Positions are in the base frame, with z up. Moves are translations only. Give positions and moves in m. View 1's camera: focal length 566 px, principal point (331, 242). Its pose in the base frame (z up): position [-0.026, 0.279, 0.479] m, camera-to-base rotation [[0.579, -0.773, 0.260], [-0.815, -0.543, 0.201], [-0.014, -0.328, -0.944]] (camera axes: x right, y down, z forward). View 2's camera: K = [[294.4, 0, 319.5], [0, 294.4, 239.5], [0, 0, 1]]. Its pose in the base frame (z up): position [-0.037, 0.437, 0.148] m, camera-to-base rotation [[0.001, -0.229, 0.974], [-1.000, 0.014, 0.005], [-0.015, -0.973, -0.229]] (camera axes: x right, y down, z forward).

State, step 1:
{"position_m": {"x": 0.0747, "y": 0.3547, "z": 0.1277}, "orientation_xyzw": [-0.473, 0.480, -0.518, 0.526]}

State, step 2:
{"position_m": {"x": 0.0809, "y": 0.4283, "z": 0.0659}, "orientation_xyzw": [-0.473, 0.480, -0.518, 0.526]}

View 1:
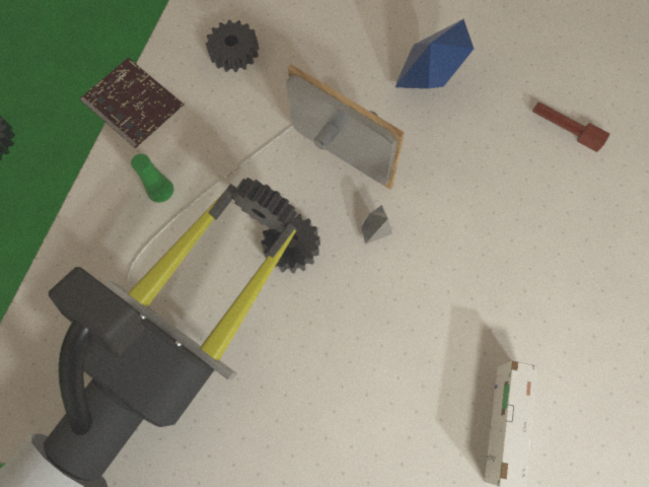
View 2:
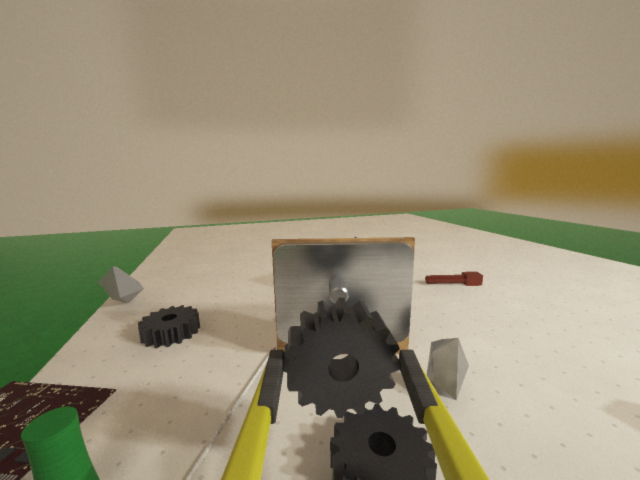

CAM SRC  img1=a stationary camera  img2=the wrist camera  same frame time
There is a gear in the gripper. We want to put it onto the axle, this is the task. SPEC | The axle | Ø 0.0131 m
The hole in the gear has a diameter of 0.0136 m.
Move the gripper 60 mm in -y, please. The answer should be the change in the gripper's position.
{"x": 0.0000, "y": -0.0600, "z": 0.0000}
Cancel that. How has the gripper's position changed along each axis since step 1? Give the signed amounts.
{"x": 0.0062, "y": 0.0736, "z": -0.0618}
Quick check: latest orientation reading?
[-0.473, 0.480, -0.518, 0.526]
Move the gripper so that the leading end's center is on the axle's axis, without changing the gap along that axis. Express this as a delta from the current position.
{"x": 0.0000, "y": -0.0044, "z": -0.0012}
